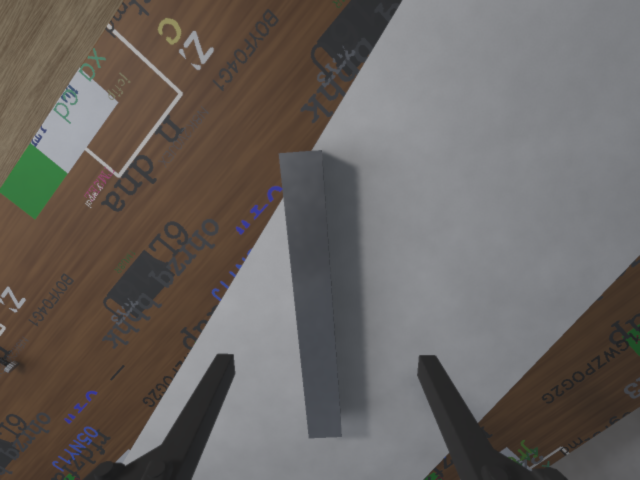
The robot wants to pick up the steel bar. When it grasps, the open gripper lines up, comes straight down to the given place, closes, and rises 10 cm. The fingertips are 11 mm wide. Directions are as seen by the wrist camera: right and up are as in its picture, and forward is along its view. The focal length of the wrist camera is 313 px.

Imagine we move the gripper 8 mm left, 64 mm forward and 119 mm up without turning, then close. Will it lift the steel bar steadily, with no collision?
No
